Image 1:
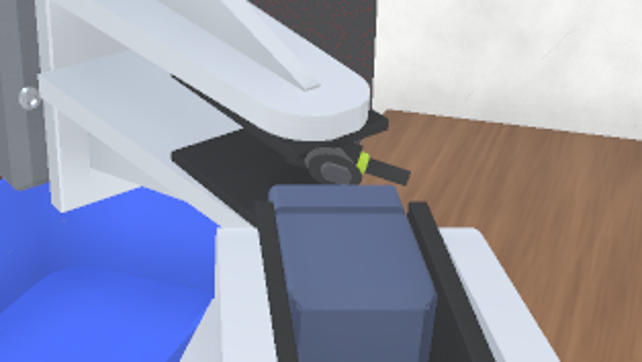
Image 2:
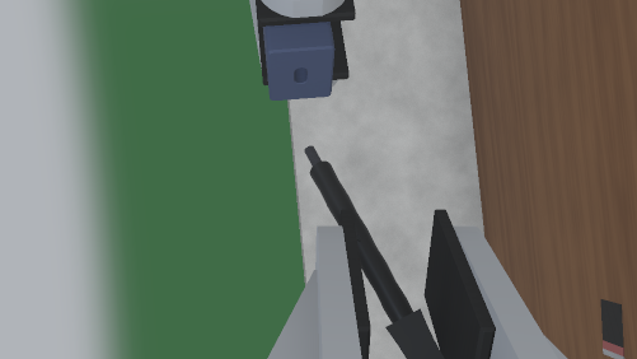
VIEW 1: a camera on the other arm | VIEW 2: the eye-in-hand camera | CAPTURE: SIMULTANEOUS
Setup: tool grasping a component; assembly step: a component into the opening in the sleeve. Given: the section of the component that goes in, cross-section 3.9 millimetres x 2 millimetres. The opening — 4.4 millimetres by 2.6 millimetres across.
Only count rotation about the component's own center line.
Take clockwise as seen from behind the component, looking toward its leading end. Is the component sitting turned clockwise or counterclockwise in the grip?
counterclockwise
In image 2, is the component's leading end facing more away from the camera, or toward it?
away
